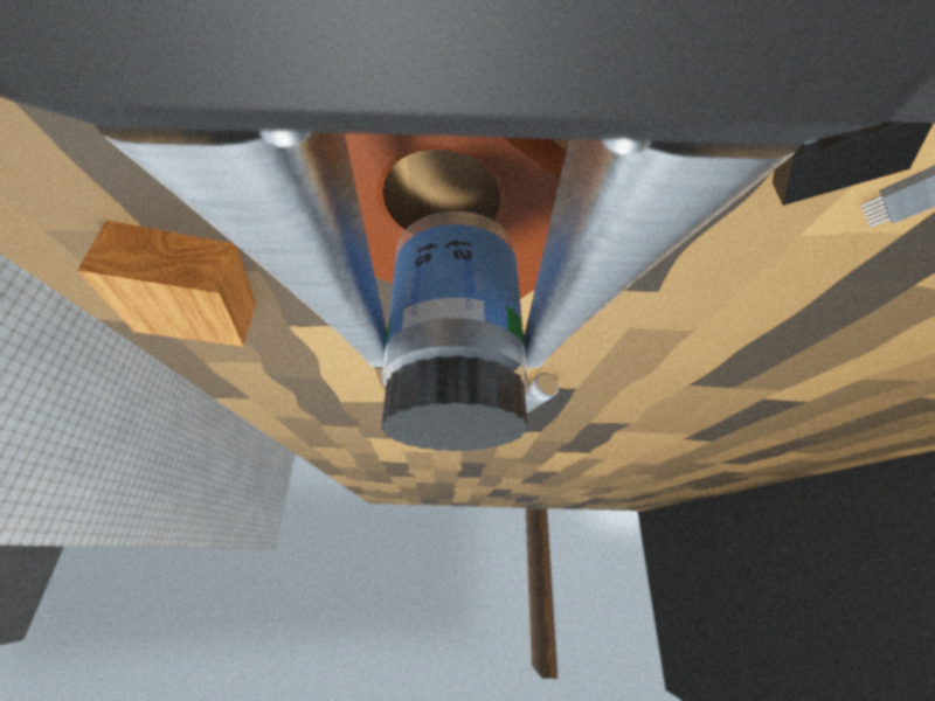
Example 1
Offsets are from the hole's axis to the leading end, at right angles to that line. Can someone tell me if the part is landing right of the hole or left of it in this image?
It's landing right of it.
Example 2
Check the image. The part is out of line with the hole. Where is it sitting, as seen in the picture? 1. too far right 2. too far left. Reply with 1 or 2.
1
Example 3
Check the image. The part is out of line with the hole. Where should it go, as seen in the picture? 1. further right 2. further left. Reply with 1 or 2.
2
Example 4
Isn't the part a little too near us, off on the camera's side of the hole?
Yes
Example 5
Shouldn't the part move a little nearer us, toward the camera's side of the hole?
No
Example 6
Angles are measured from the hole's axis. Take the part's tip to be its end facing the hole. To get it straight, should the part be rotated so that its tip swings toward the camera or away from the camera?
Toward the camera
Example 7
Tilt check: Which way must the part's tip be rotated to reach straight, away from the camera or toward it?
The tip must be rotated 3.1° toward the camera.
